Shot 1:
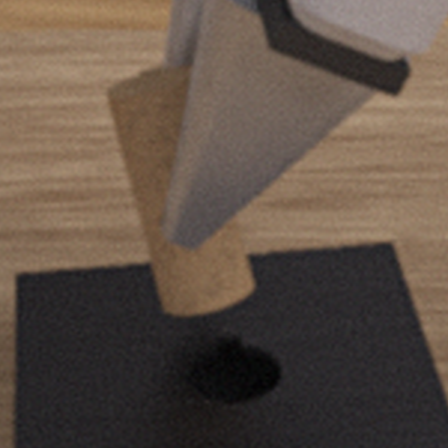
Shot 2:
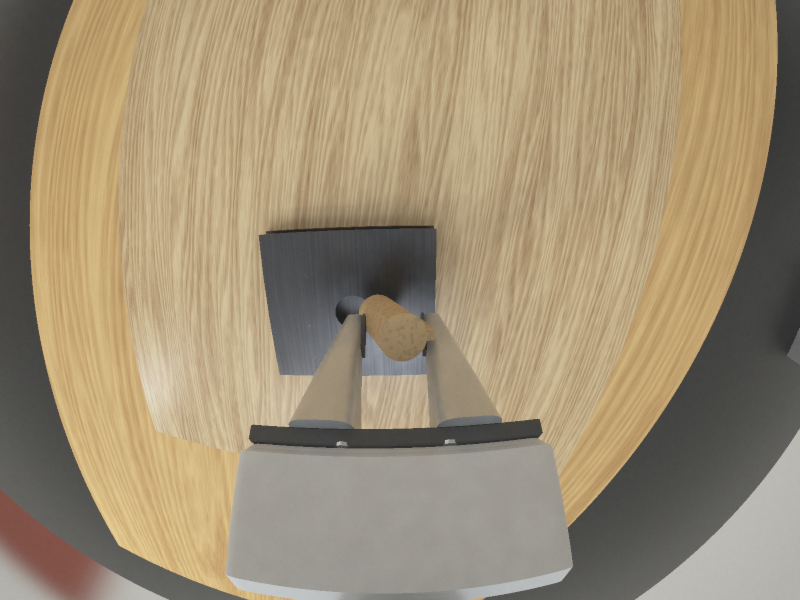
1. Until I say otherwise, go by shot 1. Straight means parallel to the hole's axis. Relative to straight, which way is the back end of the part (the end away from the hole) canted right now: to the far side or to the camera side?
Far side
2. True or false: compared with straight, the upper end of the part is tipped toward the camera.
False
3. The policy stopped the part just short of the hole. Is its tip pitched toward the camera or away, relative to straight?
Its tip is pitched toward the camera.
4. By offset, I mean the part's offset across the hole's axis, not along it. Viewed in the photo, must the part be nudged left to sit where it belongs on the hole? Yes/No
No
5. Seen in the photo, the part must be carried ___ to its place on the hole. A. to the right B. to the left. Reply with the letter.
A
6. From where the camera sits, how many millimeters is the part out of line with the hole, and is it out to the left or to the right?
4.3 mm, to the left
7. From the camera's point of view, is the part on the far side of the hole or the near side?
The far side
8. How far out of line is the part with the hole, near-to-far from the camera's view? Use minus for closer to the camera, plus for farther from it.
+13.1 mm
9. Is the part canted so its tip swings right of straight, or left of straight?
Right
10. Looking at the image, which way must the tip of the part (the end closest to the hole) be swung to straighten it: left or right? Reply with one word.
left
